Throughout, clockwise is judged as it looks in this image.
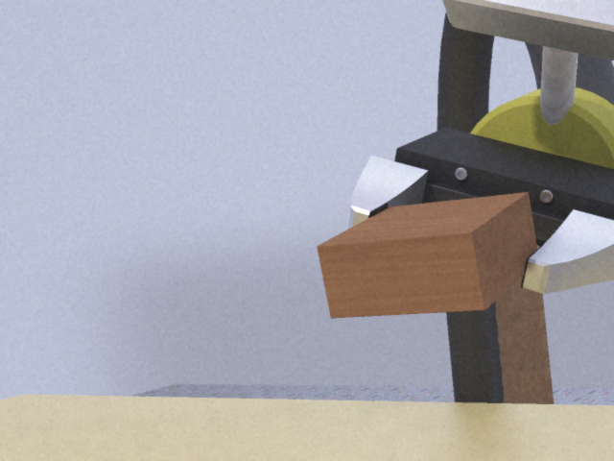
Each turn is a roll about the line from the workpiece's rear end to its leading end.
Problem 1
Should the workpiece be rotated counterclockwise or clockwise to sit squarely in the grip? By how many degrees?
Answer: 21° clockwise
